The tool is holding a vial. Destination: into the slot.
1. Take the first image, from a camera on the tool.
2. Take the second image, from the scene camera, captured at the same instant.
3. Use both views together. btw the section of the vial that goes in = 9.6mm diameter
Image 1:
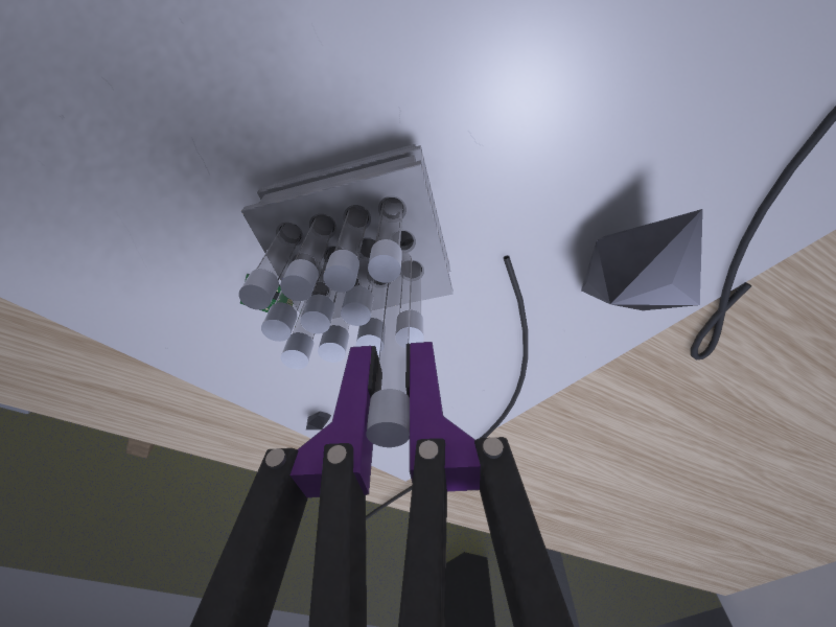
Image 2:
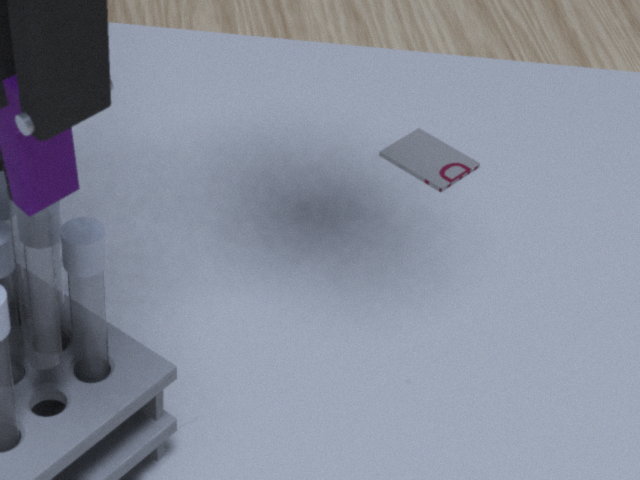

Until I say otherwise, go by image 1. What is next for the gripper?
It's lined up and straight, so slide it straight in.
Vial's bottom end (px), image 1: (401, 259)
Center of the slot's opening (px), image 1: (402, 241)
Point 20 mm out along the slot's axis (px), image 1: (400, 264)
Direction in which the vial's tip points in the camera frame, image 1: [0.01, -0.62, 0.78]
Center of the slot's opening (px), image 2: (47, 399)
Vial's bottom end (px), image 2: (44, 357)
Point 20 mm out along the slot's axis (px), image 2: (42, 347)
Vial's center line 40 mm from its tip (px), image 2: (32, 242)
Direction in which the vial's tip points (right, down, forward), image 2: [-0.06, 0.76, 0.64]
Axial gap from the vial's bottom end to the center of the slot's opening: 16 mm
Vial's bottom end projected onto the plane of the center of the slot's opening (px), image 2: (48, 399)
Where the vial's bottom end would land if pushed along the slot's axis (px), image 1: (402, 241)
